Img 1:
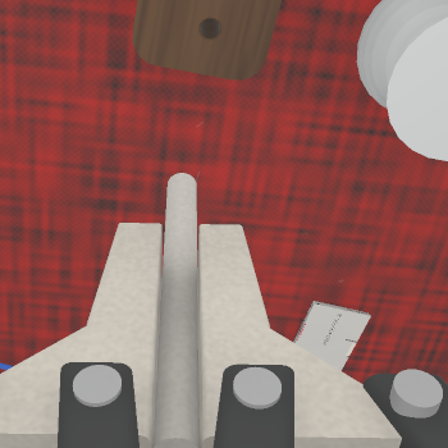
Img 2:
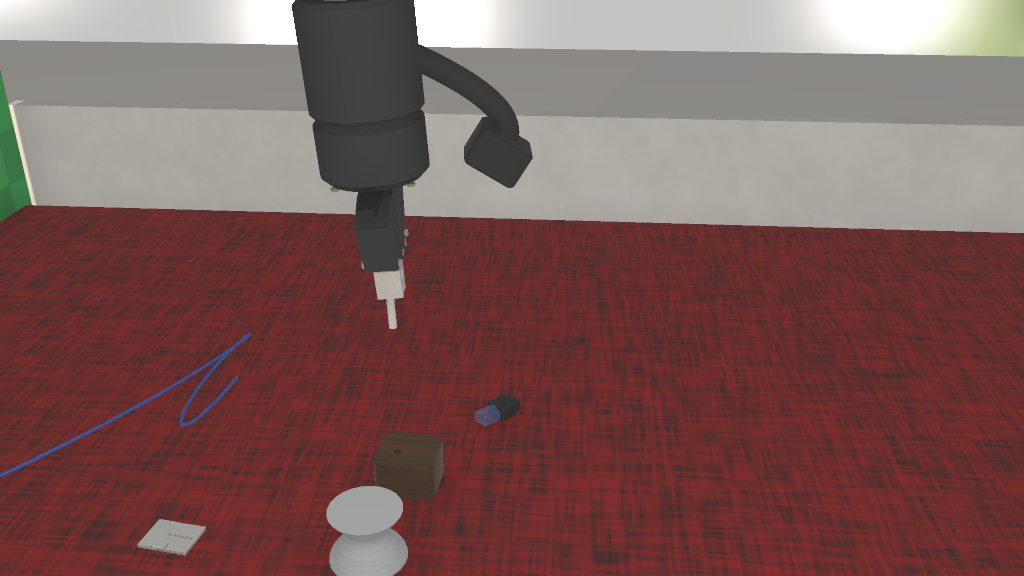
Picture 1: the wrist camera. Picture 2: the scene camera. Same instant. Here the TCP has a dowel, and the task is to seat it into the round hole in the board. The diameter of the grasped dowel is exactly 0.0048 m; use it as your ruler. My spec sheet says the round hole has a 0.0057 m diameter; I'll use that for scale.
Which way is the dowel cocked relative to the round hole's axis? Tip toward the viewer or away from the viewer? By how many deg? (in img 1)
2 deg toward
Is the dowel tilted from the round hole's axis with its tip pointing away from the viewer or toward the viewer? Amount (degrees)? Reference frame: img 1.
2 deg toward
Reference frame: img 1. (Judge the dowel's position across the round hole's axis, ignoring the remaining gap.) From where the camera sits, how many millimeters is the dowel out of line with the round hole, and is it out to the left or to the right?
7.0 mm, to the left
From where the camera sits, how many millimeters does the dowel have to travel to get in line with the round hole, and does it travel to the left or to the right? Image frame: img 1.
7.0 mm, to the right
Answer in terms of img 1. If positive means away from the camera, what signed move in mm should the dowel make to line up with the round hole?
+1.5 mm
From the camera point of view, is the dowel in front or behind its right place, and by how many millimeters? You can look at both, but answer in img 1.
In front, 1.5 mm
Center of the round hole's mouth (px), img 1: [210, 29]
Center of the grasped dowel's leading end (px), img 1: [182, 185]
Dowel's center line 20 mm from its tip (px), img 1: [180, 260]
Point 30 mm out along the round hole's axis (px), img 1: [213, 68]
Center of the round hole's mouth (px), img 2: [397, 451]
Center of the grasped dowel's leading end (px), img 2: [393, 327]
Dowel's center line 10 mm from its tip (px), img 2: [391, 312]
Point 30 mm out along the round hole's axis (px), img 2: [395, 412]
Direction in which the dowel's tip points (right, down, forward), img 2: [0.04, 0.90, 0.43]
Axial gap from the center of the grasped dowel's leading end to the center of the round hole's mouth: 0.0874 m
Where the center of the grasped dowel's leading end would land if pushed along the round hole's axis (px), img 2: [400, 444]
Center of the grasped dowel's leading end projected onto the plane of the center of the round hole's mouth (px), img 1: [184, 24]
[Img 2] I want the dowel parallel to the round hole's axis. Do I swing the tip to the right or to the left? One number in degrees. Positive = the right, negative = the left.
-2
